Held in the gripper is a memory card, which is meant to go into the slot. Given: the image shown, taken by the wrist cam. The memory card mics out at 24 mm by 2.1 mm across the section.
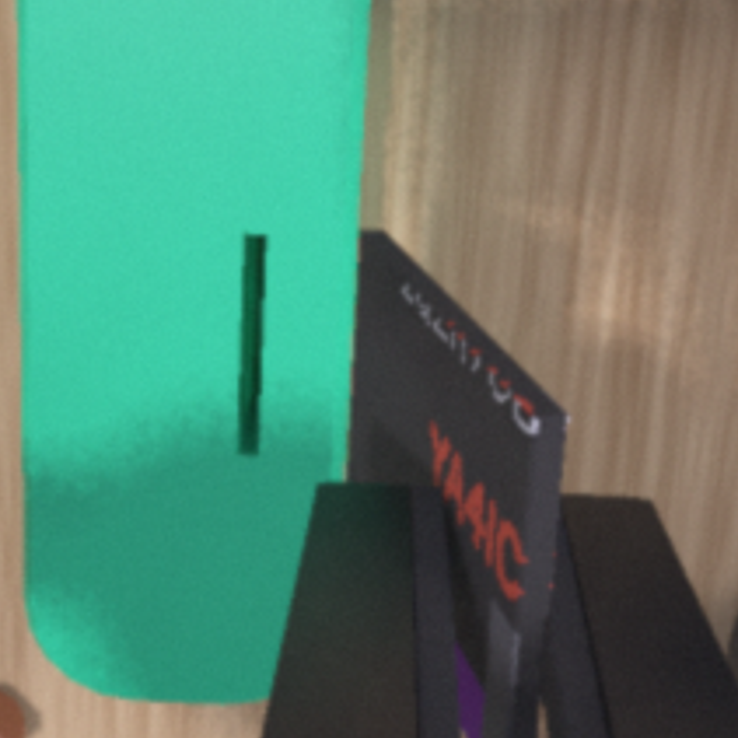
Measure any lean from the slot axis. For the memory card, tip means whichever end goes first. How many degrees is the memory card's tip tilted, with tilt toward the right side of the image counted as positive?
-17.9°

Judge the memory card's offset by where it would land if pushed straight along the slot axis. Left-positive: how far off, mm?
-10.5 mm

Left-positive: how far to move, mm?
10.5 mm

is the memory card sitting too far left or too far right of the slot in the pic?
too far right

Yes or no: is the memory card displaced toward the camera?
Yes
